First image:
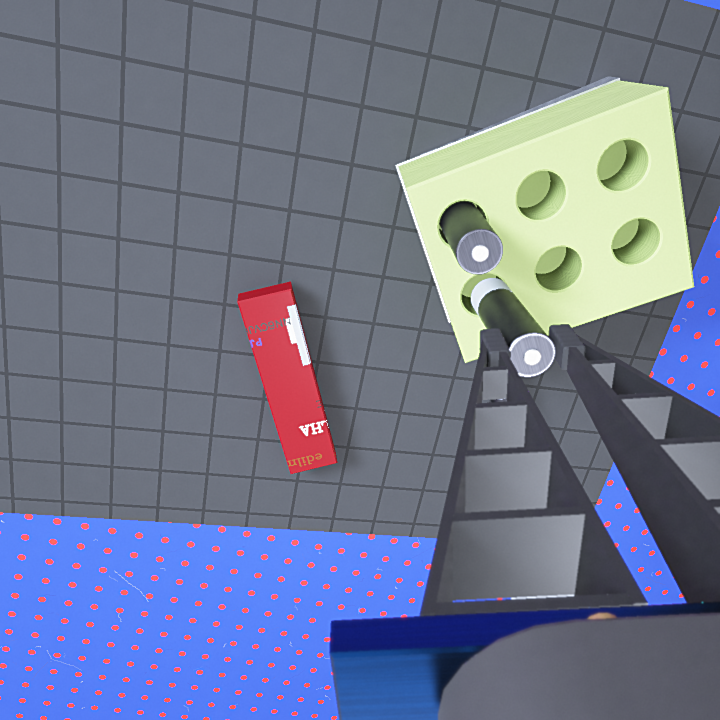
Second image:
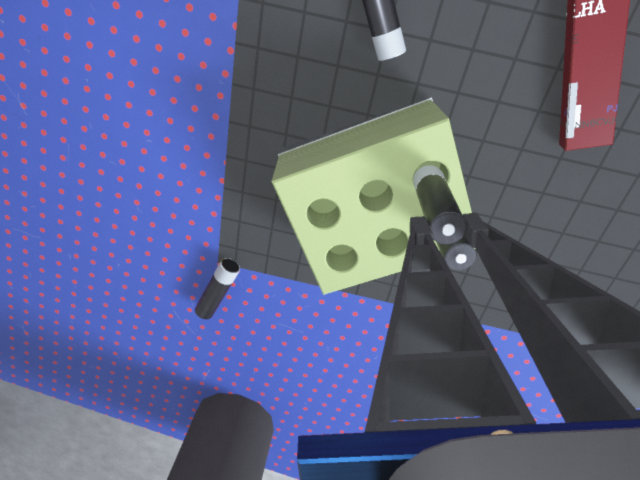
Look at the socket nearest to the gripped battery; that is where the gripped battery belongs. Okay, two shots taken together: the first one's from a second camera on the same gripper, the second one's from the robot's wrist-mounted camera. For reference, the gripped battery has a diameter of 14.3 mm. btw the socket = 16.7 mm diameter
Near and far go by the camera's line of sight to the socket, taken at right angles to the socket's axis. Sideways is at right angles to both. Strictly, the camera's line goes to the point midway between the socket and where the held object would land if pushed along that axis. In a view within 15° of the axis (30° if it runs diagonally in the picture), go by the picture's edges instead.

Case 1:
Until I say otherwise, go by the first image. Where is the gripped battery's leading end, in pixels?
(490, 296)

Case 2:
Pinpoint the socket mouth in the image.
(484, 295)

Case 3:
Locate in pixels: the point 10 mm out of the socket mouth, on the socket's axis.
(489, 305)

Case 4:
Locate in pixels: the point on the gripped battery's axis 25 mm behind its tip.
(508, 322)

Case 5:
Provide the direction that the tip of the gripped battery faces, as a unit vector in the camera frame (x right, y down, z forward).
[-0.05, -0.44, 0.90]

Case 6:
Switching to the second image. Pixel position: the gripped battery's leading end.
(428, 179)

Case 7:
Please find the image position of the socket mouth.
(431, 177)

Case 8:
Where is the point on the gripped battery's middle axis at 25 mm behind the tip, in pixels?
(436, 201)

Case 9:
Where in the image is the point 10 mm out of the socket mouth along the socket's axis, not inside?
(435, 185)

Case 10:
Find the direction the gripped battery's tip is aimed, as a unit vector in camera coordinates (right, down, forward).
[0.05, -0.50, 0.87]

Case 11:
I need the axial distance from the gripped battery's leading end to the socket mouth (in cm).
0.13

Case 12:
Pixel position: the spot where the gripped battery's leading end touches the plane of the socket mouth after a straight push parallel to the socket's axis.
(427, 178)

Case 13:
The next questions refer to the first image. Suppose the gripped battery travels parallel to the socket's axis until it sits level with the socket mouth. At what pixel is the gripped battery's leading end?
(489, 295)

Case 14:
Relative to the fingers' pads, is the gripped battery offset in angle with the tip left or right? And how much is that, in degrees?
3° left

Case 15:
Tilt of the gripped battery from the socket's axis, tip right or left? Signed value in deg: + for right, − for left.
-2

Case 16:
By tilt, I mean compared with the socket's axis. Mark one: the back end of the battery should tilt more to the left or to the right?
left

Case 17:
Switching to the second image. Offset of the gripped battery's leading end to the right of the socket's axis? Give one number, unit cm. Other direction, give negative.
-0.17
